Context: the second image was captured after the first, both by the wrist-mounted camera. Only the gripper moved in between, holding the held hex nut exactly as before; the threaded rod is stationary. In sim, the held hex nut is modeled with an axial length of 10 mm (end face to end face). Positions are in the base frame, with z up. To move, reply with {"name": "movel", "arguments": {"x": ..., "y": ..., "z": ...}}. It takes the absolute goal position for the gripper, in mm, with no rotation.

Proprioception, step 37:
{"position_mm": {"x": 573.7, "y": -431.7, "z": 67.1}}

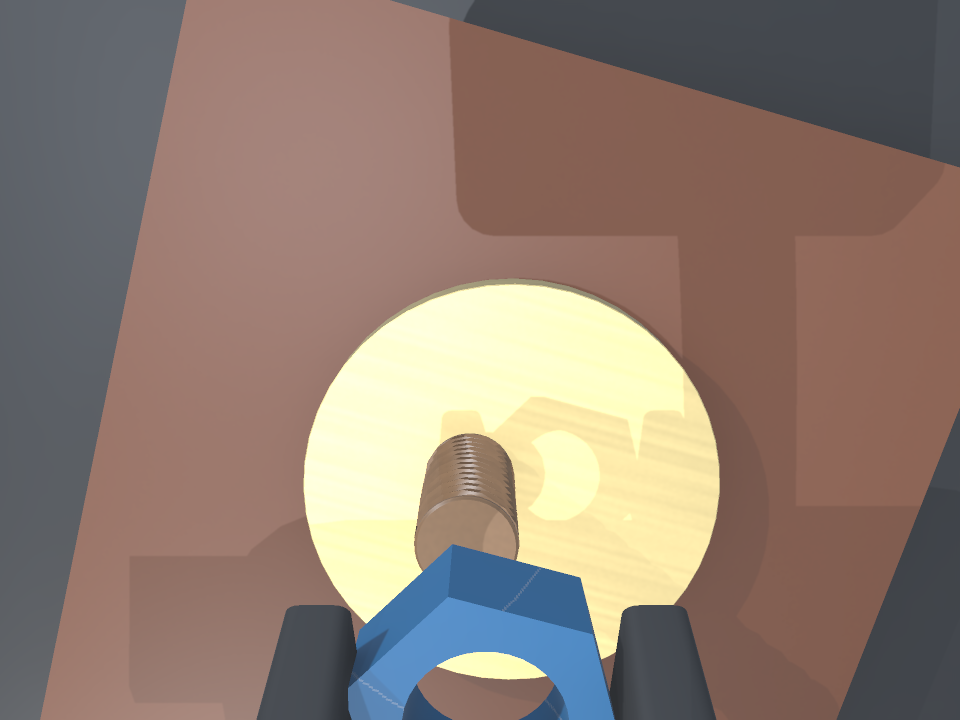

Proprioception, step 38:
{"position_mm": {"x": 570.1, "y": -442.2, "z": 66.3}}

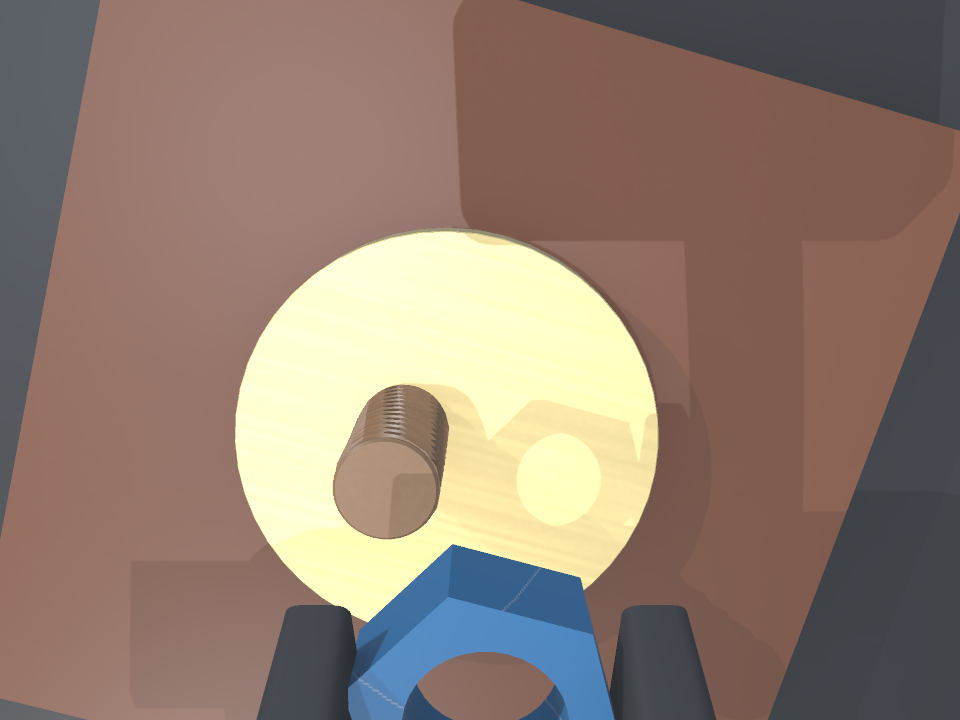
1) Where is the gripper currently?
{"x": 570.1, "y": -442.2, "z": 66.3}

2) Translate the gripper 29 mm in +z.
{"name": "movel", "arguments": {"x": 570.1, "y": -442.2, "z": 95.3}}

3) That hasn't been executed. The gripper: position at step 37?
{"x": 573.7, "y": -431.7, "z": 67.1}
